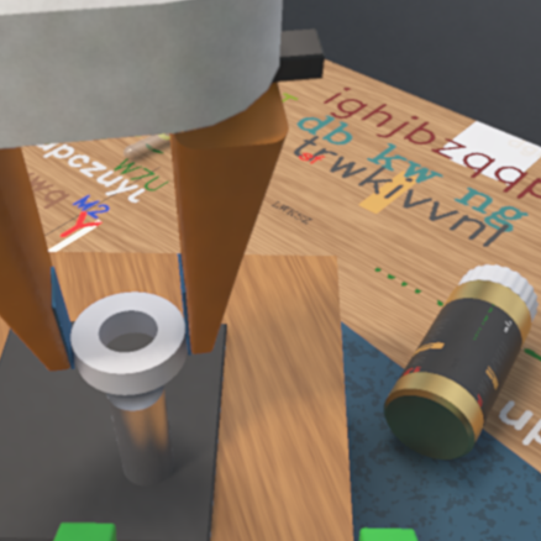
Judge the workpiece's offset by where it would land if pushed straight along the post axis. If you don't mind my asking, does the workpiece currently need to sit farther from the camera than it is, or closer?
closer
